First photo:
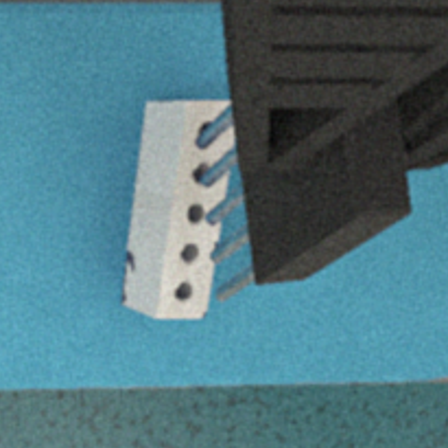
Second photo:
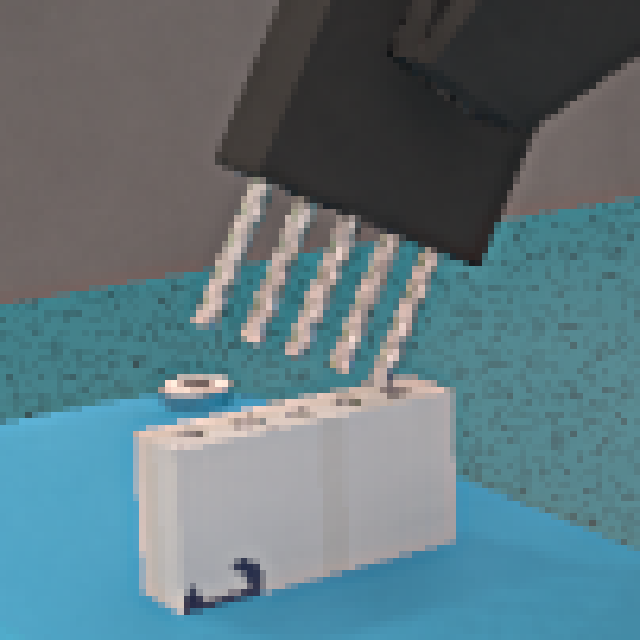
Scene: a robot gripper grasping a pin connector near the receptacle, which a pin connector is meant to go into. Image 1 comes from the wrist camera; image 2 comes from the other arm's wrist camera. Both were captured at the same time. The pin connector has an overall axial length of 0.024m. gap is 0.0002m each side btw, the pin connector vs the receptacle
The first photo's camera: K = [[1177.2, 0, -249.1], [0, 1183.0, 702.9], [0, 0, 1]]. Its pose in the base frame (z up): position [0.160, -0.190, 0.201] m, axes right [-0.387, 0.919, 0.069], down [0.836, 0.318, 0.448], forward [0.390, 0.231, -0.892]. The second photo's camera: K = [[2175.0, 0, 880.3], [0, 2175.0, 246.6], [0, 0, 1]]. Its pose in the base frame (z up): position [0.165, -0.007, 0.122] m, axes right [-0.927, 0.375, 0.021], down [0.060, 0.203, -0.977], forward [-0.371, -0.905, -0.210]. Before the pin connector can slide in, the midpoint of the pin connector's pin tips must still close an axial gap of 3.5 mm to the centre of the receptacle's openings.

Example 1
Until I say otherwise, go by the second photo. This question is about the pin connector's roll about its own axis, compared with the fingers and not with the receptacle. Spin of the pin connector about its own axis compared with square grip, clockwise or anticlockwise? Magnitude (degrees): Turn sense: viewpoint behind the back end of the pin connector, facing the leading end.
5° anticlockwise
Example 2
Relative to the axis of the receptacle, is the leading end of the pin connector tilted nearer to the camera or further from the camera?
nearer
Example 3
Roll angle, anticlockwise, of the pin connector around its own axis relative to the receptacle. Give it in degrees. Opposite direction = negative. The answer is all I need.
5
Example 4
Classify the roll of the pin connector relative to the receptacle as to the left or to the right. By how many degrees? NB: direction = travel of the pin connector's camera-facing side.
5° right
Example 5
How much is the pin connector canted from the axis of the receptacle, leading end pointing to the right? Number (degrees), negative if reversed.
-24
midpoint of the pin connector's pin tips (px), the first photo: [211, 218]
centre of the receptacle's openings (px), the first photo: [196, 213]
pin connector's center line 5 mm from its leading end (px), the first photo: [239, 195]
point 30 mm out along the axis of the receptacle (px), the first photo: [365, 246]
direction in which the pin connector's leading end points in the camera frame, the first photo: [-0.10, 0.00, 1.00]
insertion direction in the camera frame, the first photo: [-0.07, -0.45, 0.89]
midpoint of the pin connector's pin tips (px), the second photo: [295, 355]
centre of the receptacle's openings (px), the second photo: [299, 410]
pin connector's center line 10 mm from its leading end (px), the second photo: [358, 203]
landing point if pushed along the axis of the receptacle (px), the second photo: [297, 411]
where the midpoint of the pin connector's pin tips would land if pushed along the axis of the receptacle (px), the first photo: [196, 215]
